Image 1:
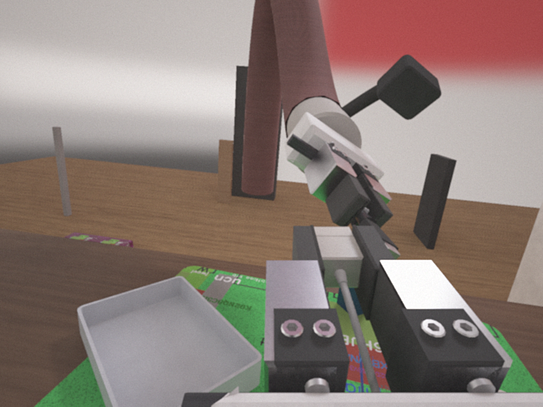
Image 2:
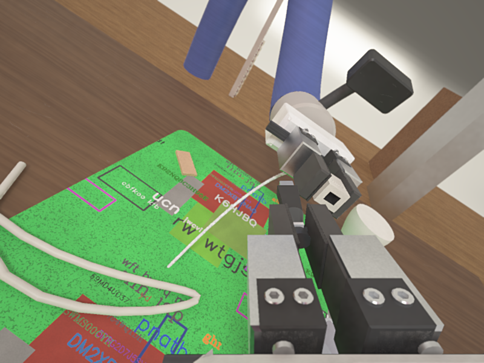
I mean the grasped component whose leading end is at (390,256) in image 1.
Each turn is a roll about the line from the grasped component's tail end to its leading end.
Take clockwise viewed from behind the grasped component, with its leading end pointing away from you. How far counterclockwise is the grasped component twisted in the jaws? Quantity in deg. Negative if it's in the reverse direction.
0
